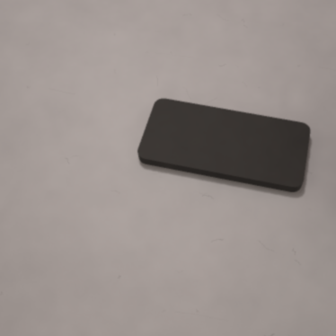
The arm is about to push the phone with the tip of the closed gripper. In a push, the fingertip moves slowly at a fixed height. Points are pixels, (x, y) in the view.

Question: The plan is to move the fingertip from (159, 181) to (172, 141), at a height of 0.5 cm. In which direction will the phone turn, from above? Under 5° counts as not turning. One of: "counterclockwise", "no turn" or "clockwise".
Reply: clockwise

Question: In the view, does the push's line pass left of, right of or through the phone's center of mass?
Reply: Left of it

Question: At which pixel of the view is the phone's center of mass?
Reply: (224, 142)

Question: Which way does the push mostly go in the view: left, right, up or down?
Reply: up
